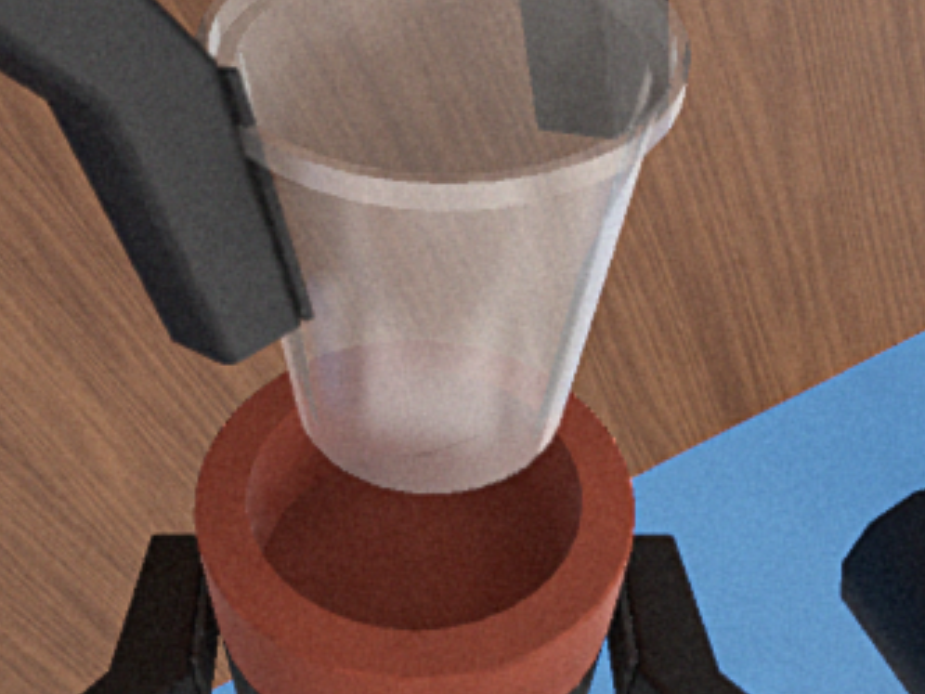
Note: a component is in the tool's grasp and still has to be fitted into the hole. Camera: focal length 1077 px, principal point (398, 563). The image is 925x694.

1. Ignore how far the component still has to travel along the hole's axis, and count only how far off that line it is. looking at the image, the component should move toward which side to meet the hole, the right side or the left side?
the left side

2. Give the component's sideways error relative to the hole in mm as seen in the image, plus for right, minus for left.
+1 mm

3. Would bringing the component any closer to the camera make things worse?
No

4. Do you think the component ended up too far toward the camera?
No
